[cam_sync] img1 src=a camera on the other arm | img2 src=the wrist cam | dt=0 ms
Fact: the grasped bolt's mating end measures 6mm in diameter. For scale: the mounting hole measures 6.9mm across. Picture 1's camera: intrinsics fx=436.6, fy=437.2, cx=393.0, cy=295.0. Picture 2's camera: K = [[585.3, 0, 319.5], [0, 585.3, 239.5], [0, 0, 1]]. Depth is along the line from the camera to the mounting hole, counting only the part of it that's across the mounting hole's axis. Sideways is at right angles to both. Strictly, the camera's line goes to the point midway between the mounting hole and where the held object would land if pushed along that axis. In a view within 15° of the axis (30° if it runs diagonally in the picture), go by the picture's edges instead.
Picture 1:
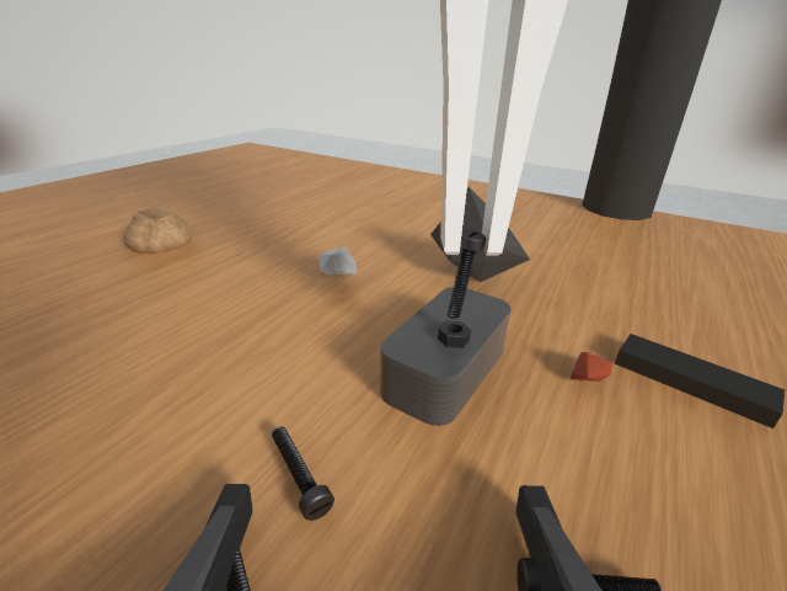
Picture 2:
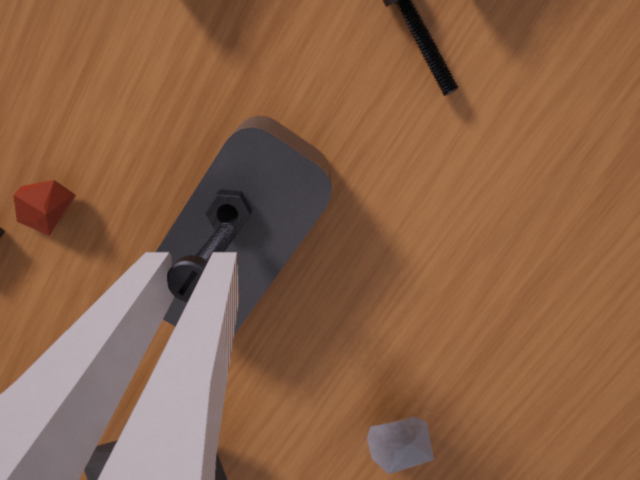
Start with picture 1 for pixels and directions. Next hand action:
Tilt the grasped bolt's back end 6° left, pivoting on its tip. Move the grasped bolt 1.3 mm right and 4.1 mm closer to the camera. Then push it straight in.

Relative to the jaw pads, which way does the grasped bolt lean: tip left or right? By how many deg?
Left, 6°
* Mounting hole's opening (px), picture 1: [455, 328]
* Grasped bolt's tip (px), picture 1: [453, 316]
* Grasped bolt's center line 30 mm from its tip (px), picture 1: [467, 255]
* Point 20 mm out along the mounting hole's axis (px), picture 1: [459, 288]
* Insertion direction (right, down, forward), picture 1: [-0.03, 0.87, 0.50]
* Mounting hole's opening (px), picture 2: [227, 214]
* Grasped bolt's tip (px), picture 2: [227, 231]
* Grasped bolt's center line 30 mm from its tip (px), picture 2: [198, 268]
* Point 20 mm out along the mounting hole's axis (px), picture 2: [216, 235]
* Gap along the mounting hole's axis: 3.6 mm
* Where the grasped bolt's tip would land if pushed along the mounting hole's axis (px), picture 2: [229, 227]
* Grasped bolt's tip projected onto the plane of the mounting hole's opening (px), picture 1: [452, 322]
